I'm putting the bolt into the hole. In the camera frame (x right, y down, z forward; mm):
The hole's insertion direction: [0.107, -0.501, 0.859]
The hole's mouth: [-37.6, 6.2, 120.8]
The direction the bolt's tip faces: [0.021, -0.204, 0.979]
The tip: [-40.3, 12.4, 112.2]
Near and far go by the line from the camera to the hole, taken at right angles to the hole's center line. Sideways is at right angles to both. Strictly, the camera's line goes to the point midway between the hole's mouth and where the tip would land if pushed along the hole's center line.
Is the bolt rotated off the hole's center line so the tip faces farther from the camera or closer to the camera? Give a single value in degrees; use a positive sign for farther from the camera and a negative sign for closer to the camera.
18
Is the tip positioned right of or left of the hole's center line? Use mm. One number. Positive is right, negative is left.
-0.7
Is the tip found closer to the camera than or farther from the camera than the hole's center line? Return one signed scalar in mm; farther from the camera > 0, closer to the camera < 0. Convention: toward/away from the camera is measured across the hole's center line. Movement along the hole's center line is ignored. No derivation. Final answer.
1.8
